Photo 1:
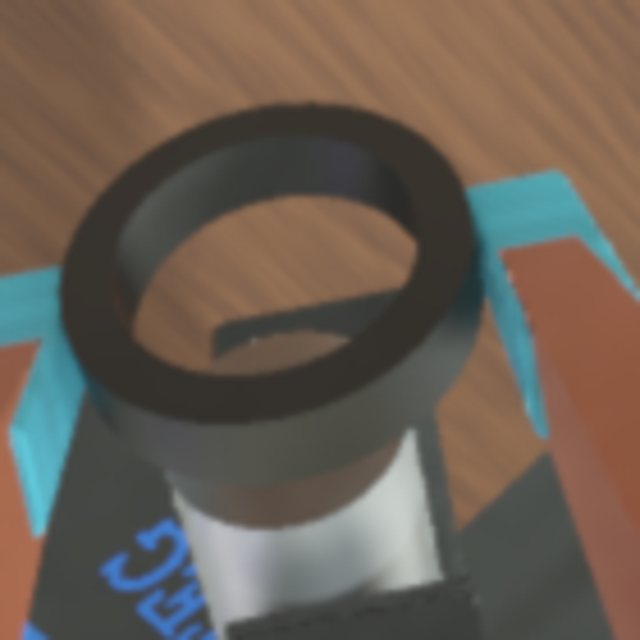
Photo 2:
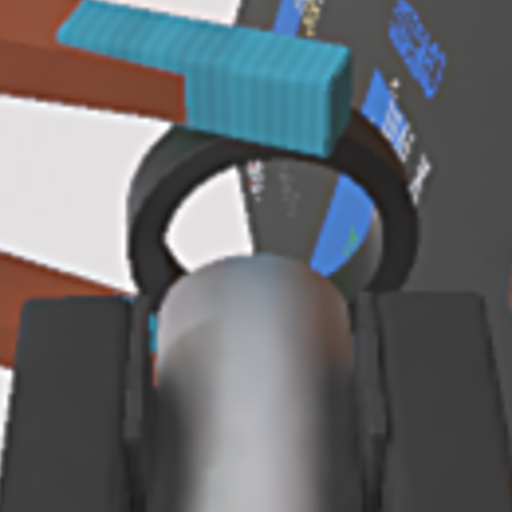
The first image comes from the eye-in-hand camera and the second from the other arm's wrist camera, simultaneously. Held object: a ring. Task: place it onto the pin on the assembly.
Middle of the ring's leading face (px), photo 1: [281, 307]
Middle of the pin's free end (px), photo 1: [284, 424]
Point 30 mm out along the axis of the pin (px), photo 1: [219, 159]
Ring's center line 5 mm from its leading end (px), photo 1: [270, 268]
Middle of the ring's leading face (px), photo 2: [274, 251]
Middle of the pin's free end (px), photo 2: [254, 326]
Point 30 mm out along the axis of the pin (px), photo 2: [253, 169]
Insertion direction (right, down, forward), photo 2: [-0.01, 0.71, -0.70]
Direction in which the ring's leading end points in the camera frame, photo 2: [0.08, 0.69, -0.72]
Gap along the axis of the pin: 11.3 mm
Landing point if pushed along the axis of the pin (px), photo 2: [275, 314]
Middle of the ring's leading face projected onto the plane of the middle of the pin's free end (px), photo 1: [303, 399]
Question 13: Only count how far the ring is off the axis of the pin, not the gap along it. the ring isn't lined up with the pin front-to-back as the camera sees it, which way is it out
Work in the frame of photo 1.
back, away from the camera
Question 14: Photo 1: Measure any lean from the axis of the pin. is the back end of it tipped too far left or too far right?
left
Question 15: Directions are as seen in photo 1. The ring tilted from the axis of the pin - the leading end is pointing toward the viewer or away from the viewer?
Away
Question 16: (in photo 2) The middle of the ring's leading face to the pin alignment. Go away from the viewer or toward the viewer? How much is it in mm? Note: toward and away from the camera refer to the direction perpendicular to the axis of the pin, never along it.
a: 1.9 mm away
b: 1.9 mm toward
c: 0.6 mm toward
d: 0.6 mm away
a
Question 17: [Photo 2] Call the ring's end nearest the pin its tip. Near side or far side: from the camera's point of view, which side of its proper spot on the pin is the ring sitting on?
Near side
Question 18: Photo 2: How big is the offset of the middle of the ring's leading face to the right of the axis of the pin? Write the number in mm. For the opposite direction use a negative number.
+2.5
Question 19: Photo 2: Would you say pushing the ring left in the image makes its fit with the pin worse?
No
